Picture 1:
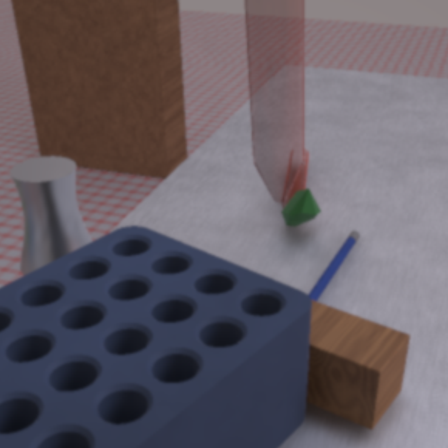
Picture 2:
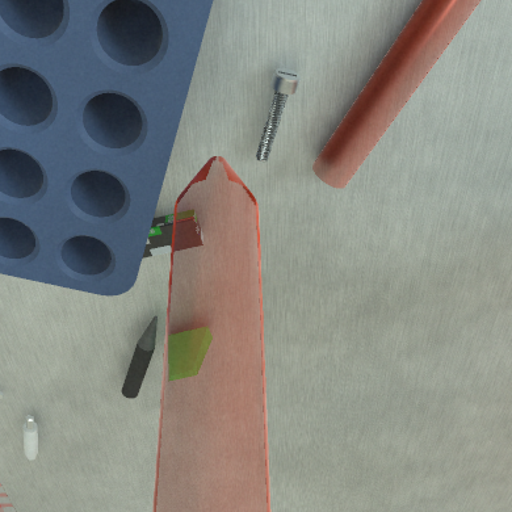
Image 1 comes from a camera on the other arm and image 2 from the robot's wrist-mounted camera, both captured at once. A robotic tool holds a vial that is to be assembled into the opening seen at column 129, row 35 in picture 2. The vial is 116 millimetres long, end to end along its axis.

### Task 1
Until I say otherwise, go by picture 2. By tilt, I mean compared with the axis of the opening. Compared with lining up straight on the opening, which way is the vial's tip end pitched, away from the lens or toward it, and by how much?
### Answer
Toward the lens, 6°

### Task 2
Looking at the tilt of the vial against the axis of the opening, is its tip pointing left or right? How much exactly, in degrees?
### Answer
0 degrees
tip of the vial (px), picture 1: [279, 199]
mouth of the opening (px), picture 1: [220, 331]
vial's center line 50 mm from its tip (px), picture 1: [276, 66]
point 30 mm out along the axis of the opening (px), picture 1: [219, 273]
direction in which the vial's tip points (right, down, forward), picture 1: [0.05, 0.76, 0.65]
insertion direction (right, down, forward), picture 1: [0.00, 0.82, 0.57]
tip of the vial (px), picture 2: [217, 164]
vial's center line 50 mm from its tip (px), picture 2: [214, 337]
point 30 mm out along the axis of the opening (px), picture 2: [119, 82]
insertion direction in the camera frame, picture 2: [0.01, -0.74, 0.68]
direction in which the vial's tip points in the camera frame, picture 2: [0.02, -0.81, 0.59]
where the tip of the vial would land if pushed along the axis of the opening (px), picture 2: [217, 38]
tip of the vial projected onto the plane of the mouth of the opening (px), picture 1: [275, 345]
